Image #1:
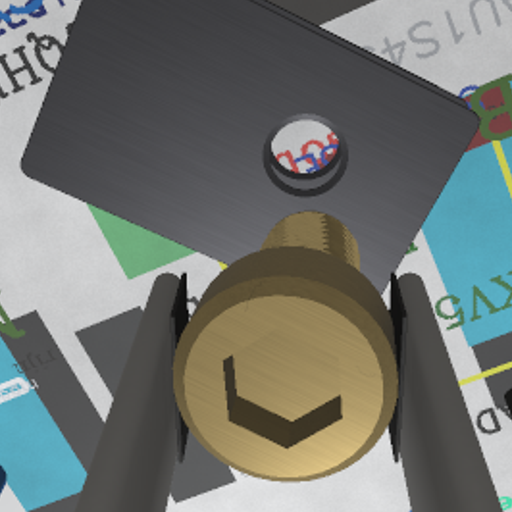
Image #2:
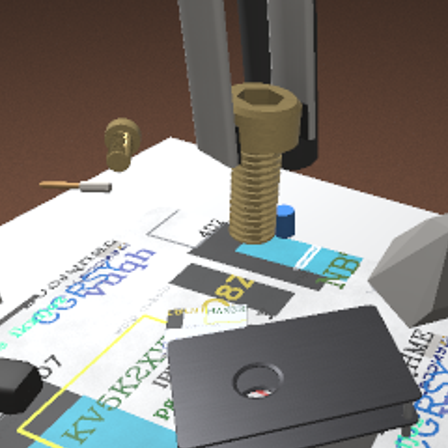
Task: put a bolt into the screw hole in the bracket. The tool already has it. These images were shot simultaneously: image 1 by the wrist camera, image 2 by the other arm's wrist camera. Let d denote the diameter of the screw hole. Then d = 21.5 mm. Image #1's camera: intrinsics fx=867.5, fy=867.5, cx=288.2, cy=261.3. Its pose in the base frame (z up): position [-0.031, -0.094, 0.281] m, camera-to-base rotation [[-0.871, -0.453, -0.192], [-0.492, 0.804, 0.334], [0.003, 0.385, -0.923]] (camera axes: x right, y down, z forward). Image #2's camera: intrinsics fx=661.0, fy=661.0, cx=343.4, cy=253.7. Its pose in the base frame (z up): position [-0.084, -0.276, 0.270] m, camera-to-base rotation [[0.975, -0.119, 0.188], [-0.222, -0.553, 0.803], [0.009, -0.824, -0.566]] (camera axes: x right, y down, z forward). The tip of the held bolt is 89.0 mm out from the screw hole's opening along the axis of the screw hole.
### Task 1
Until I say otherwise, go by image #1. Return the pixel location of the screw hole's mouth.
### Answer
[305, 156]
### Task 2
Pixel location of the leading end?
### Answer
[310, 256]
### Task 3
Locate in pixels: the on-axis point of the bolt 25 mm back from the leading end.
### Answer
[301, 299]
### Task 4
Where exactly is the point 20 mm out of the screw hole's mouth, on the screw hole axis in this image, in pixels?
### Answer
[307, 176]
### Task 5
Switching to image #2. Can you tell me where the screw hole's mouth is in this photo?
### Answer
[258, 380]
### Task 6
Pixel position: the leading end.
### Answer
[252, 232]
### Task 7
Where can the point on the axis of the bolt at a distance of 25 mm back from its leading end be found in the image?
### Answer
[255, 180]
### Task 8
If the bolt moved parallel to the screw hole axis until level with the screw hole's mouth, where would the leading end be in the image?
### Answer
[264, 384]
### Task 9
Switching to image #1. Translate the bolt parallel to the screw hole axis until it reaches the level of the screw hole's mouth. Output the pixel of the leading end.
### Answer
[302, 142]
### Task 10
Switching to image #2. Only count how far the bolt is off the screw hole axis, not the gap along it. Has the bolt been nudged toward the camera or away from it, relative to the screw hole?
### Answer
Toward it
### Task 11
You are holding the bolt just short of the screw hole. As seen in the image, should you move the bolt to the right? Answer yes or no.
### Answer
No
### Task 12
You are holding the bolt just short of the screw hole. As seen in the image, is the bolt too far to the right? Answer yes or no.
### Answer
Yes
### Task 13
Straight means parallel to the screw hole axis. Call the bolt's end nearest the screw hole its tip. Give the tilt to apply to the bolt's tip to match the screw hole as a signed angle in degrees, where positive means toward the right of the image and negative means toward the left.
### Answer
+7°
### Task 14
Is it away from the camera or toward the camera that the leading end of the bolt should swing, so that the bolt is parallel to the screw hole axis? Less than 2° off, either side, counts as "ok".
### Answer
ok
